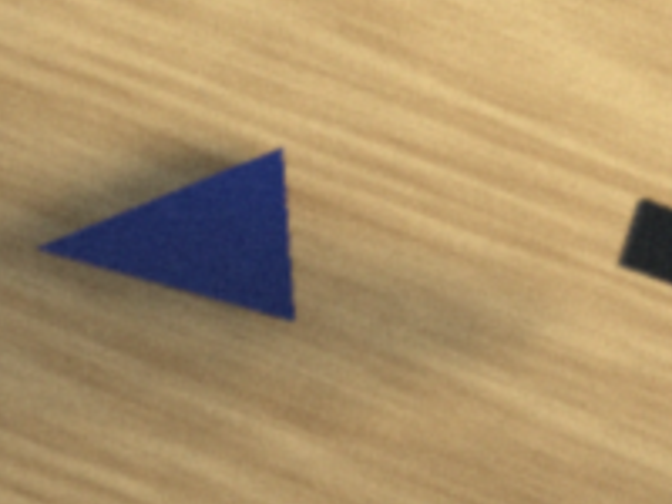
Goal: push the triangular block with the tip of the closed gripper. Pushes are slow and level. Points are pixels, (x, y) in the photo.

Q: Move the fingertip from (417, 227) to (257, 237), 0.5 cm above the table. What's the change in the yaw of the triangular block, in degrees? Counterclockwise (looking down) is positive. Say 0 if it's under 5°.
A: 0

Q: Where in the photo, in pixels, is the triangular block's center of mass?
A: (204, 240)

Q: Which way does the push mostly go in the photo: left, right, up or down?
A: left
